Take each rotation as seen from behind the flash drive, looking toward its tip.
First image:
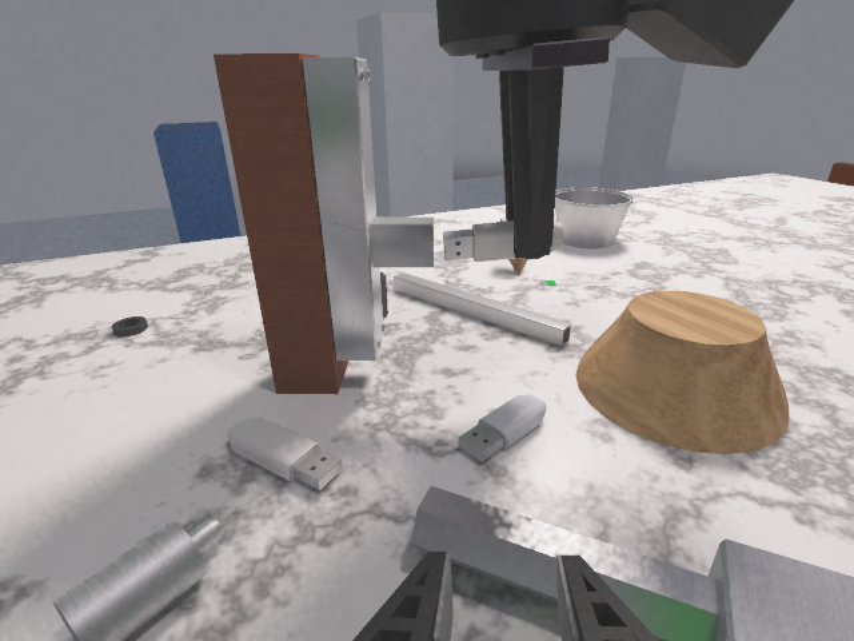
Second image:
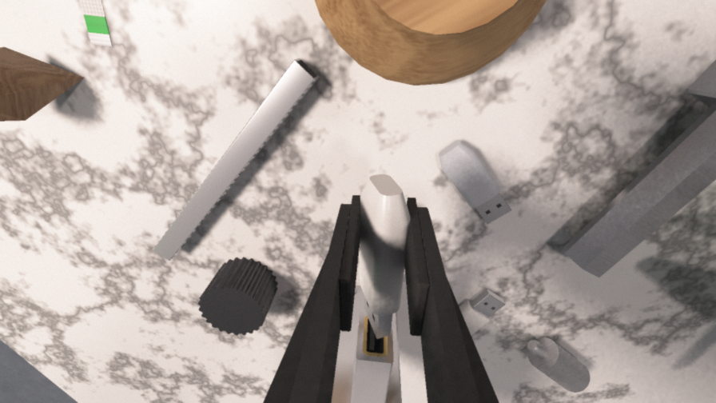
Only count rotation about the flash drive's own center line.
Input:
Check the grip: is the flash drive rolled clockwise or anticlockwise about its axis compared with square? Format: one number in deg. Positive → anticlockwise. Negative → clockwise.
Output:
21.1

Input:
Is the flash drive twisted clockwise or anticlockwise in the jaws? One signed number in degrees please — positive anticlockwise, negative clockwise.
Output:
21.1
